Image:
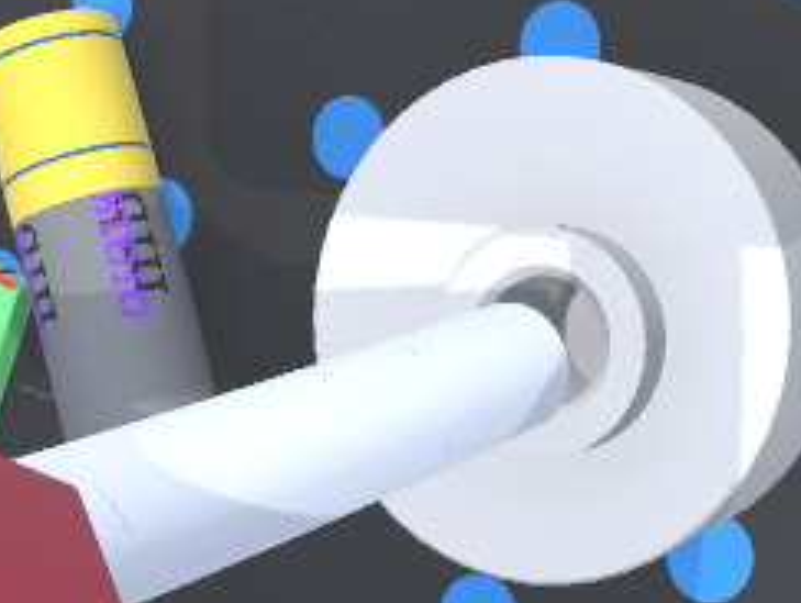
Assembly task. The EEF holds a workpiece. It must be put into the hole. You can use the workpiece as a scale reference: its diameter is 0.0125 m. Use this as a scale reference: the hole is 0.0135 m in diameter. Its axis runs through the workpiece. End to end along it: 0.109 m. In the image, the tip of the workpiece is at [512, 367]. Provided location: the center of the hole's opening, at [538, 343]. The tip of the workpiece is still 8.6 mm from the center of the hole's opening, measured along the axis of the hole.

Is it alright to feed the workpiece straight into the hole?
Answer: Not yet. Tilt the workpiece's rear end 6.3° toward the top of the picture and 7.5° toward the viewer, pivoting on its tip. Shift the workpiece 1.9 mm toward the top of the picture and 0.5 mm away from the viewer. Then push it straight in.

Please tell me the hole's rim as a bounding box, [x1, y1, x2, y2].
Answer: [479, 276, 599, 410]

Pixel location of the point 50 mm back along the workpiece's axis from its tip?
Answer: [177, 496]

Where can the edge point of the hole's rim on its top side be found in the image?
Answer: [528, 276]

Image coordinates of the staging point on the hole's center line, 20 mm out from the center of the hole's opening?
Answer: [455, 356]

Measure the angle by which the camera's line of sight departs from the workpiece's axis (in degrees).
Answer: 31.9°

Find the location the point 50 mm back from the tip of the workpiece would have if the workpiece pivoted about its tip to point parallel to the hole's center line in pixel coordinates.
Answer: [235, 414]

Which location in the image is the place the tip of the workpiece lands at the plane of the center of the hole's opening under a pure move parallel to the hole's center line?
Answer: [546, 360]

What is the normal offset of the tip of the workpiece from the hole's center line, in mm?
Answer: 2.0 mm
